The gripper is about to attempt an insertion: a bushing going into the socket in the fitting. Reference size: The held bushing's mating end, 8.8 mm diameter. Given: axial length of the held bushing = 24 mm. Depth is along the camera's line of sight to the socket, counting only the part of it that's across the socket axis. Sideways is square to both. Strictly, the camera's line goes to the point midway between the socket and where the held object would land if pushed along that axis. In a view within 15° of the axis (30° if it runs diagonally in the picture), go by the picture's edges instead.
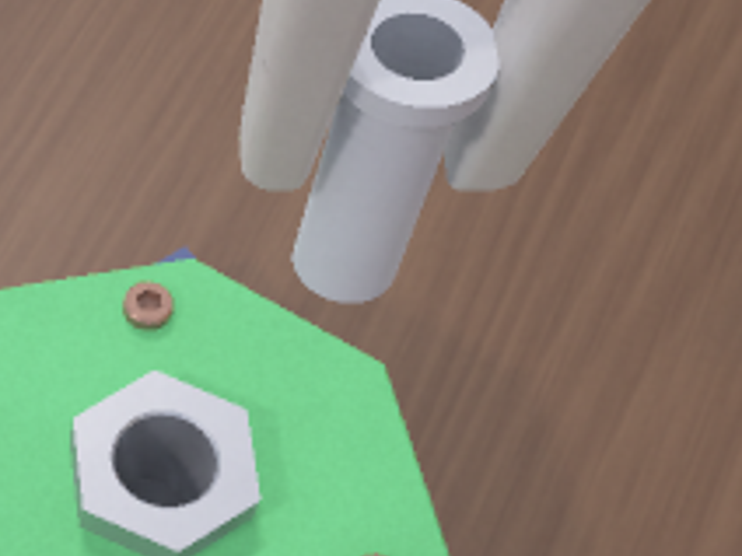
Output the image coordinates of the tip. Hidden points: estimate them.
(344,261)

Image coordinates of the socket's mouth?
(166,458)

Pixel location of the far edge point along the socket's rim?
(182,416)

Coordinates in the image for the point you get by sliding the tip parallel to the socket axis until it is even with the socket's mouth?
(262,455)

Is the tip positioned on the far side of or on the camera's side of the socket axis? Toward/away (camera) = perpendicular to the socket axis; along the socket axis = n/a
Far side

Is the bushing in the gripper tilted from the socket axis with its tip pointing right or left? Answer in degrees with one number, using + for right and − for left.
3

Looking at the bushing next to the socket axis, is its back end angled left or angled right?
Left

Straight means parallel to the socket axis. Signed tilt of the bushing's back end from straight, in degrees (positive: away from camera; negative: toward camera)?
+5°
